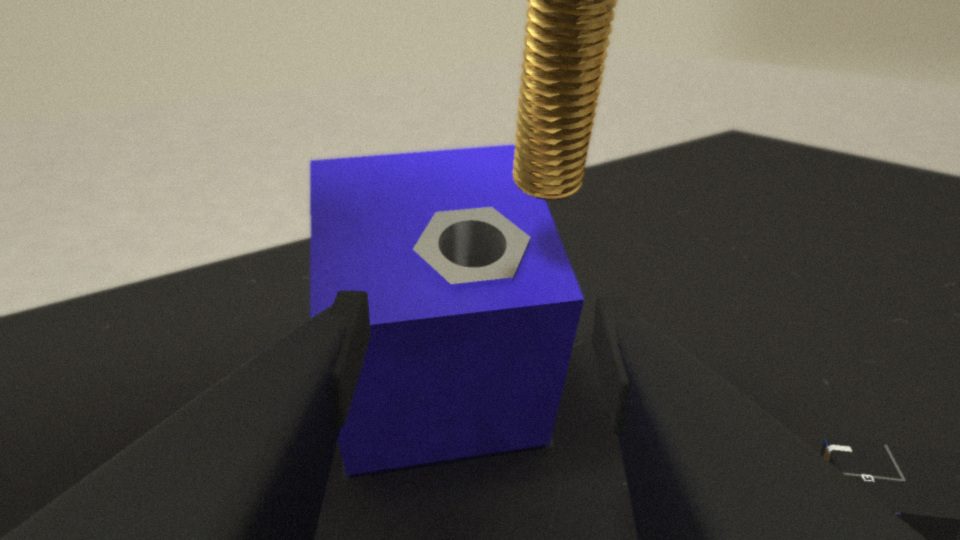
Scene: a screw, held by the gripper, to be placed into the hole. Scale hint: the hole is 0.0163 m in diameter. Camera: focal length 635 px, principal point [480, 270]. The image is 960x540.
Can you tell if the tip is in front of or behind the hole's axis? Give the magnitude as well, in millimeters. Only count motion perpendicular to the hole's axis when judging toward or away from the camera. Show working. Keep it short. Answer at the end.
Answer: Tip at [547, 179], hole at [472, 243]
Gap along the axis ≈ 17.3 mm
Pushed straight in, it lands at [538, 235]
Its miss has a component of 13.2 px away from the viewer
Scale that way ≈ 2.86 px/mm
Offset = 13.2 / 2.86 = 4.6 mm
Answer: behind, 4.6 mm
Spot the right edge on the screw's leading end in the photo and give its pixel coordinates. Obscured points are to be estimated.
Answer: [579, 182]
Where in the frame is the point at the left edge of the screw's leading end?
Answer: [514, 176]
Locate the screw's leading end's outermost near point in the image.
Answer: [546, 200]
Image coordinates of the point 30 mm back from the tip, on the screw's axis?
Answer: [564, 52]
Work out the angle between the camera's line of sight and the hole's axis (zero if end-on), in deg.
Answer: 46°
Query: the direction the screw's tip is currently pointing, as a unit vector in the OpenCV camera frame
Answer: [-0.03, 0.69, 0.72]
